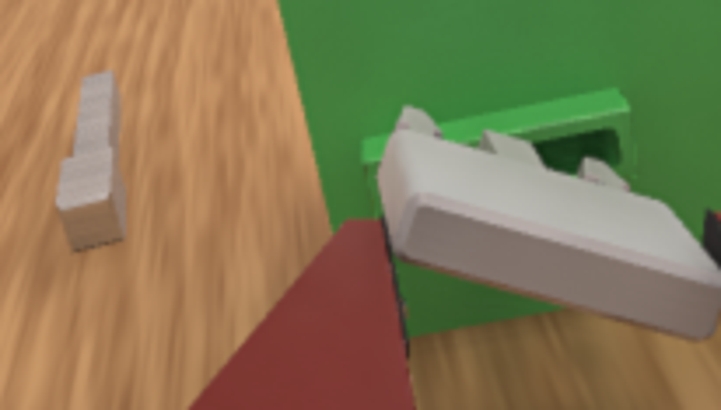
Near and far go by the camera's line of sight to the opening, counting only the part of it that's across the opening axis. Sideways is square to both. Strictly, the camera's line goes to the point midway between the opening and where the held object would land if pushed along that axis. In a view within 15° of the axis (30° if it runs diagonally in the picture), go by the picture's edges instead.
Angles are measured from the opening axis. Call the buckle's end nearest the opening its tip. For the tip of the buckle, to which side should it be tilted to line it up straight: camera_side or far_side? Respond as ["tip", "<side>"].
["tip", "camera_side"]

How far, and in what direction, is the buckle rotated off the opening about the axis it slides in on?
29 degrees clockwise

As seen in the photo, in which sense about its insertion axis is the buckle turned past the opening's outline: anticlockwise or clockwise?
clockwise

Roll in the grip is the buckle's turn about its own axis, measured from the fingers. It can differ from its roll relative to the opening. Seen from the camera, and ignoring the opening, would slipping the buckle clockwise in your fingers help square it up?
No

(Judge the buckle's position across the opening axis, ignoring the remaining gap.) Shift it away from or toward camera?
Away

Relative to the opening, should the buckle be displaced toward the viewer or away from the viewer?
Away from the viewer

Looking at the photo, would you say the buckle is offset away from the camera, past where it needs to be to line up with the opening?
No

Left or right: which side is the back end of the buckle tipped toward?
Right

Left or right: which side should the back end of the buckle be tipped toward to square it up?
Left
